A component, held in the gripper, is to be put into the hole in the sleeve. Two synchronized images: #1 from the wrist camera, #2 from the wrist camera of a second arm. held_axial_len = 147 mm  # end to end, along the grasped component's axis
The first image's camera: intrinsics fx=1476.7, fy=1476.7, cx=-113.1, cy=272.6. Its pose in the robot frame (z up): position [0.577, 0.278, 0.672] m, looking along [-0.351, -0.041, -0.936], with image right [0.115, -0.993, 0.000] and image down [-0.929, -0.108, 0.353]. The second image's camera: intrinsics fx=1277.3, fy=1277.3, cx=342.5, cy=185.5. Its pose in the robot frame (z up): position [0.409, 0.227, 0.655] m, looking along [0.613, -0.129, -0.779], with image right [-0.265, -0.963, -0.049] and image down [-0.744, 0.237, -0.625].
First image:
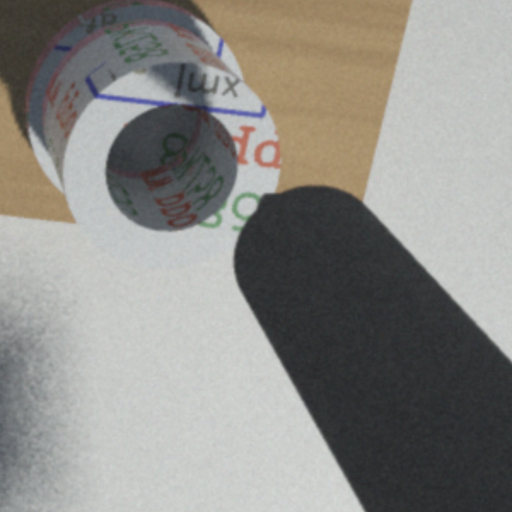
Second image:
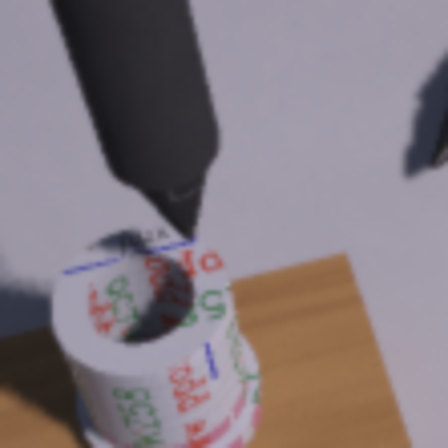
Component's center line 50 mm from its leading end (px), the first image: (386, 363)
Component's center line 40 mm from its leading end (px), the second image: (134, 48)
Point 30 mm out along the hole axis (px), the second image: (102, 176)
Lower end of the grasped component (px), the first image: (266, 199)
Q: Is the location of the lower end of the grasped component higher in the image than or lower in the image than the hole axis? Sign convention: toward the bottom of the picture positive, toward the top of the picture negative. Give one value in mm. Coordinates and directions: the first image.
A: 0.5
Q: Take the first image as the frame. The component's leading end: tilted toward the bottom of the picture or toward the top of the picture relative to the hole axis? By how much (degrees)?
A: Down, 1 degree
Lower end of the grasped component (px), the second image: (189, 237)
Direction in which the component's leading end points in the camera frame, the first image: [0.03, -0.34, 0.94]
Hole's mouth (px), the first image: (171, 168)
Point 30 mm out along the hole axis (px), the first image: (221, 247)
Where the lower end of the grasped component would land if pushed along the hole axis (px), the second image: (199, 279)
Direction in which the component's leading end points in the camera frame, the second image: [0.08, 0.63, 0.78]
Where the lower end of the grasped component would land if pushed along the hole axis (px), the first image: (245, 172)
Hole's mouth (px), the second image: (140, 297)
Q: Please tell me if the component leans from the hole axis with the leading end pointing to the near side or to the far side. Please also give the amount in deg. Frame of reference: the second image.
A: Near side, 1 degree
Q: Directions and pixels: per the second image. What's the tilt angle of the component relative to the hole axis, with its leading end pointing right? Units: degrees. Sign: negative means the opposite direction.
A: 2
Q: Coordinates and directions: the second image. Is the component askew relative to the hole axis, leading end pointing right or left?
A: Right
